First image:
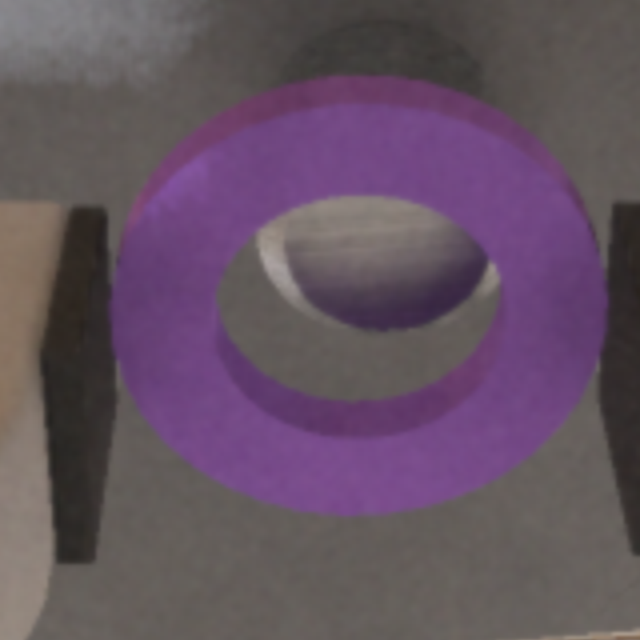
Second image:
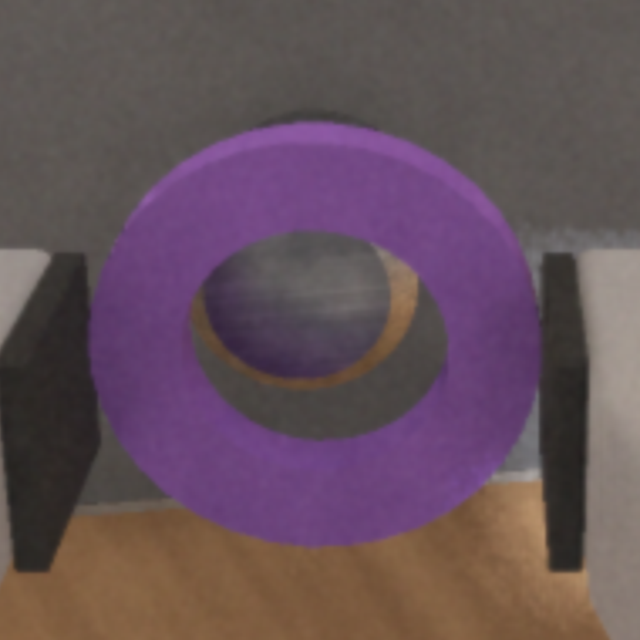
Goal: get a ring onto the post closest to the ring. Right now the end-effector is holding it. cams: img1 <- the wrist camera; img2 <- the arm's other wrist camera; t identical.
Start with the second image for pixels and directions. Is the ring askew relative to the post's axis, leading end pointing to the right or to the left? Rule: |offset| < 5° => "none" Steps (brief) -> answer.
Leading end at (320, 326)
10 mm back along its center line: (307, 393)
If it were straight, that would be at (307, 393)
The difference has a component of 0.0 px to the left
At about 14.32 px/mm, that's 0.0 / 14.32 = 0.0 mm
Its rear end leans asin(0.0 / 10) = 0° that way
Final answer: none
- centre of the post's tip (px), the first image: (388, 245)
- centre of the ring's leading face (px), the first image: (358, 285)
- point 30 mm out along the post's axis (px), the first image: (408, 535)
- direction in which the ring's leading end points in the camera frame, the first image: [-0.04, -0.44, 0.90]
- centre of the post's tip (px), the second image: (297, 296)
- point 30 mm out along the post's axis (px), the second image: (247, 516)
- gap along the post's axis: 5.1 mm
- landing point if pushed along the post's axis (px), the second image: (326, 296)
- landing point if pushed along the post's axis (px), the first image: (356, 245)

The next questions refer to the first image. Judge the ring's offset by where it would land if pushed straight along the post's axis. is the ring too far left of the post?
yes

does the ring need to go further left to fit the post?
no

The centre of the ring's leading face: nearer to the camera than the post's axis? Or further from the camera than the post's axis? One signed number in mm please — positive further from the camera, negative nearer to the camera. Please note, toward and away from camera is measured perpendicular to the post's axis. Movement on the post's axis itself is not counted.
-0.2
